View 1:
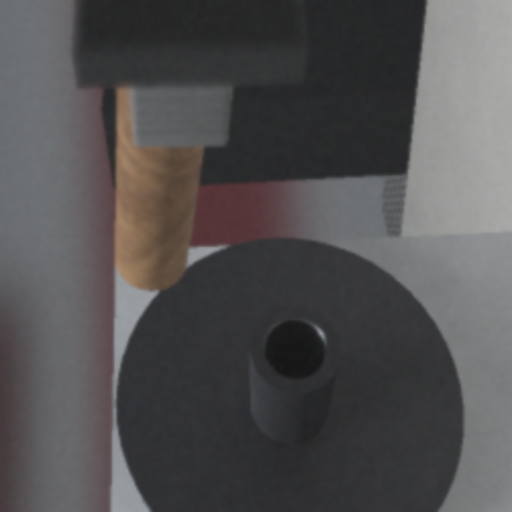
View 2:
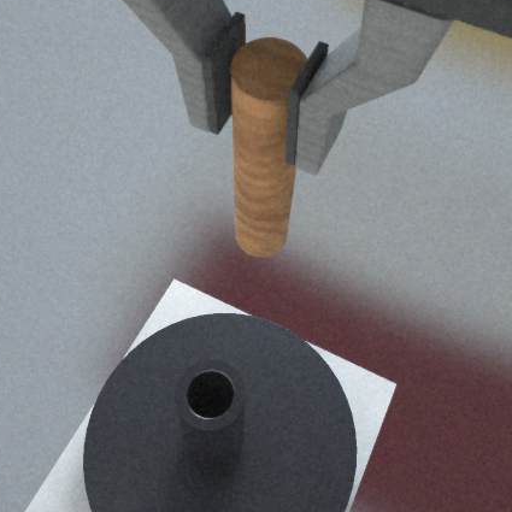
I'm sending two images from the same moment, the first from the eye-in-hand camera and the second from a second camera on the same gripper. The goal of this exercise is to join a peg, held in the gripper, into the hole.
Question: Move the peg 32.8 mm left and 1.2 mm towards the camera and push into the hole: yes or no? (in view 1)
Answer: No. That move goes the wrong way. Tilt the peg's back end 7° left and 3° towards the camera, pivoting on its tip. Shift the peg 32.8 mm right and 1.2 mm towards the camera. Then slide it straight in.

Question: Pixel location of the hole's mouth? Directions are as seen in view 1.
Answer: (295, 348)

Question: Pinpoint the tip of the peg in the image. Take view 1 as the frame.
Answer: (151, 258)

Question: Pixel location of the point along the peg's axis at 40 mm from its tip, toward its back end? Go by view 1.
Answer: (159, 151)

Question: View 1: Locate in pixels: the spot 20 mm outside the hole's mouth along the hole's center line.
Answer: (298, 319)

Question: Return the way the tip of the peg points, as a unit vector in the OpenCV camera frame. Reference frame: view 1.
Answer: [-0.07, 0.62, 0.79]

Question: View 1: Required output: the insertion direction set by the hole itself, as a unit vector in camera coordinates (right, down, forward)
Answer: [0.06, 0.57, 0.82]

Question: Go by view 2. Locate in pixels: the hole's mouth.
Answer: (210, 393)

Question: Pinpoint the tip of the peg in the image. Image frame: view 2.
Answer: (261, 232)

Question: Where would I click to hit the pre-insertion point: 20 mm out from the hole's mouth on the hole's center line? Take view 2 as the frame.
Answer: (208, 372)

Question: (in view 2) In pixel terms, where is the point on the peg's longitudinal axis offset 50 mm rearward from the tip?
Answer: (266, 148)

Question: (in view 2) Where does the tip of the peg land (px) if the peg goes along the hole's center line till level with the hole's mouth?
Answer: (257, 314)

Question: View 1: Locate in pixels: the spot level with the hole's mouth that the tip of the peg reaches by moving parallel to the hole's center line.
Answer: (170, 349)
